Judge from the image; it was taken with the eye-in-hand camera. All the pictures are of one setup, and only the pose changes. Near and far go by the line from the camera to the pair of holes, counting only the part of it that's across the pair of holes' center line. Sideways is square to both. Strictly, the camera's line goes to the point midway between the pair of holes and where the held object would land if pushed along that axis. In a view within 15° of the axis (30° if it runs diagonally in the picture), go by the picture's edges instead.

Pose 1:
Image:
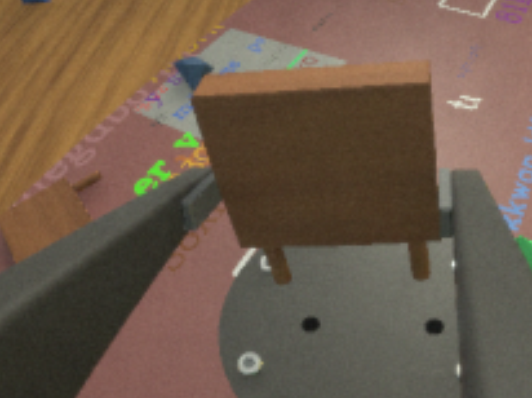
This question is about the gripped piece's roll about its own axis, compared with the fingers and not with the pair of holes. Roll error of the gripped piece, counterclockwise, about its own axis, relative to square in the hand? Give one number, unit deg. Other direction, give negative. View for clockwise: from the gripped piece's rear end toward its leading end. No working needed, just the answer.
+2
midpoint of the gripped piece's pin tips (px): (351, 278)

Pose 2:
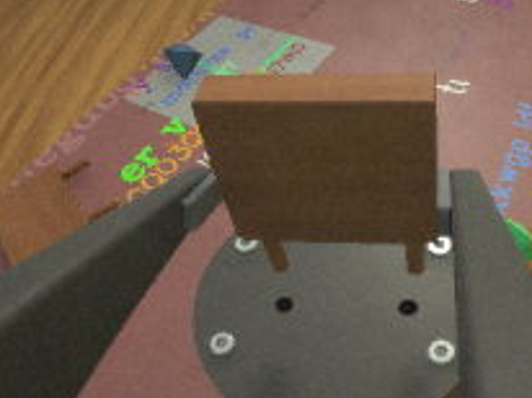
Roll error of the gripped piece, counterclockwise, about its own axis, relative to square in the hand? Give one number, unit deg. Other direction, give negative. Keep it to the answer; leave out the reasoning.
0
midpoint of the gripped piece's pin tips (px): (347, 268)

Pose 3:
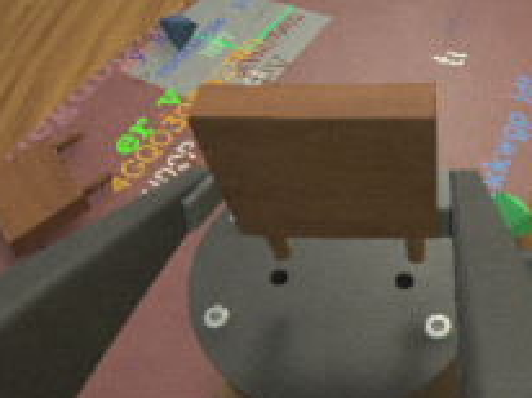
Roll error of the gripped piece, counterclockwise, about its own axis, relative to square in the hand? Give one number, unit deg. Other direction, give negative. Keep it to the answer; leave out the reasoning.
0
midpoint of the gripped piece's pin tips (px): (348, 256)

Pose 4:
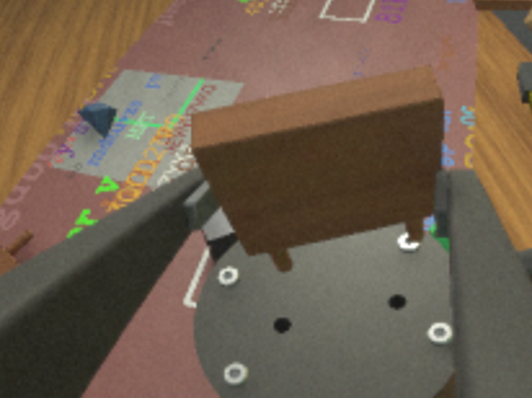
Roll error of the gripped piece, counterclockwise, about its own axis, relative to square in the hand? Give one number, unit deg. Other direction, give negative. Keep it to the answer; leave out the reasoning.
+16
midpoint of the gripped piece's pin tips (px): (350, 251)

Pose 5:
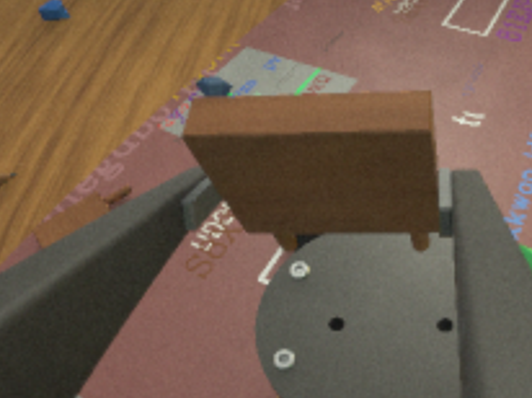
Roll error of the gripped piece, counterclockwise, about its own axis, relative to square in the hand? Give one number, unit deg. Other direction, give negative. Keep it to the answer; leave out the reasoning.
0
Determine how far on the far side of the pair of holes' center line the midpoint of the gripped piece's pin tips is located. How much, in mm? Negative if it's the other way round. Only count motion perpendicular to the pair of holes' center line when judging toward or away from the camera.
-1
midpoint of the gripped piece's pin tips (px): (354, 245)

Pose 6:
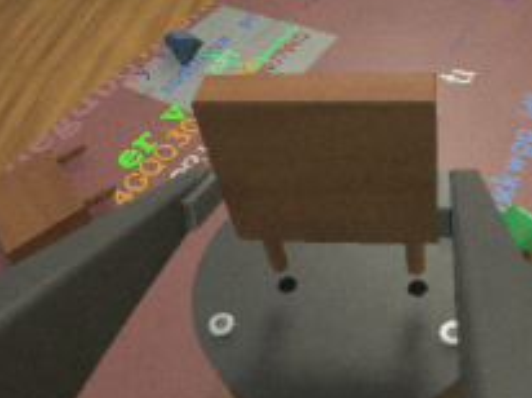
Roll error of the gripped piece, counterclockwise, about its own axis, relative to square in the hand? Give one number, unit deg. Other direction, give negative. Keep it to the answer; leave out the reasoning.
0
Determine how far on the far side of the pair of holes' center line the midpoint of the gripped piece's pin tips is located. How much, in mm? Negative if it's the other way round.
0
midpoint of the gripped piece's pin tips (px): (347, 268)

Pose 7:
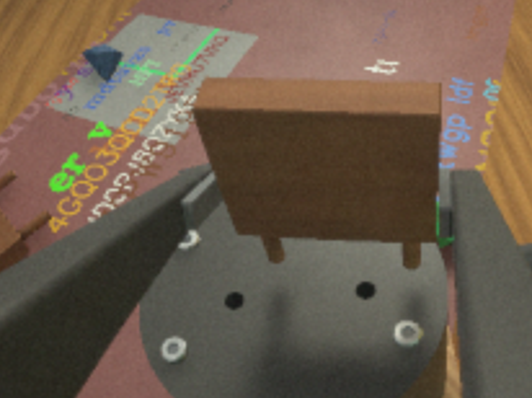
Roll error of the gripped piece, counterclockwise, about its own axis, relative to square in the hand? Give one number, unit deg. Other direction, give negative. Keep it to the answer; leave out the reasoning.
0
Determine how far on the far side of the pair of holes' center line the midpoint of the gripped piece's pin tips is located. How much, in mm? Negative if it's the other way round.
+3
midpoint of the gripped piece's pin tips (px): (343, 261)
